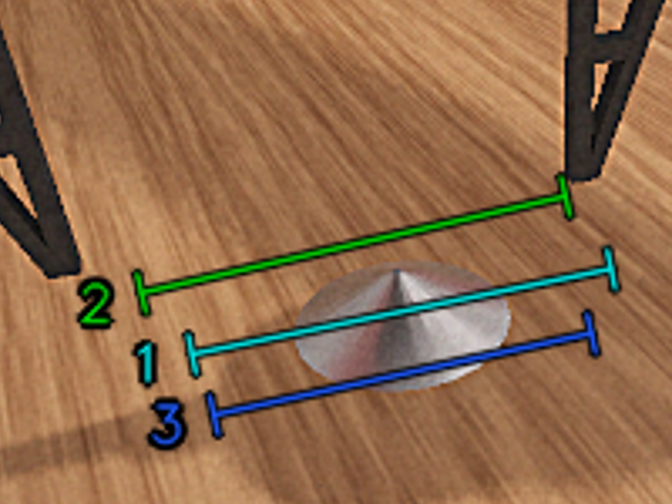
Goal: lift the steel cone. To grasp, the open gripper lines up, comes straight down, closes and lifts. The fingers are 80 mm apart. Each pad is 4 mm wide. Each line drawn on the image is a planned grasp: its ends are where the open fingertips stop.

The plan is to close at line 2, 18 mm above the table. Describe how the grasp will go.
The fingers miss it, and close on air.
